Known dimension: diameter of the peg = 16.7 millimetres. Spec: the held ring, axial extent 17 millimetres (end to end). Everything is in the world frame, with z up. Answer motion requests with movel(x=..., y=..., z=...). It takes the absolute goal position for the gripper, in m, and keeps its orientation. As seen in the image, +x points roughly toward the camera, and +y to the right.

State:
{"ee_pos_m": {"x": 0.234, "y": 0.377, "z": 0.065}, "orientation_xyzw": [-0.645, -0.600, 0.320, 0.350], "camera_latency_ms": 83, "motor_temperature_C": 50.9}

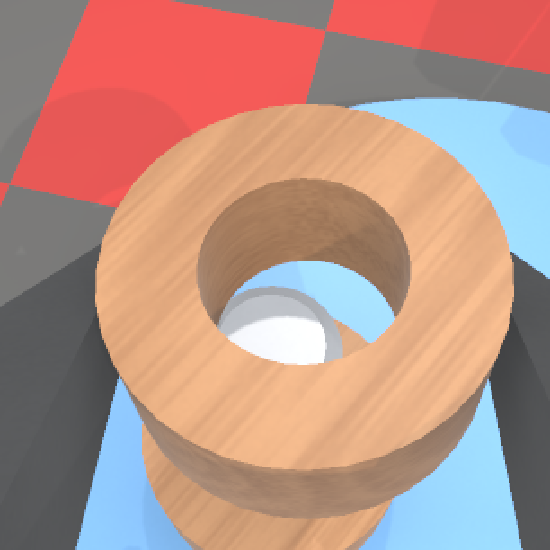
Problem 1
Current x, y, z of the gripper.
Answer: {"x": 0.234, "y": 0.377, "z": 0.065}
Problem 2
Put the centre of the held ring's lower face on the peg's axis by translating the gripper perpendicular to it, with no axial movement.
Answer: movel(x=0.234, y=0.373, z=0.065)
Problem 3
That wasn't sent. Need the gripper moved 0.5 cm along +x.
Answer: movel(x=0.239, y=0.377, z=0.065)
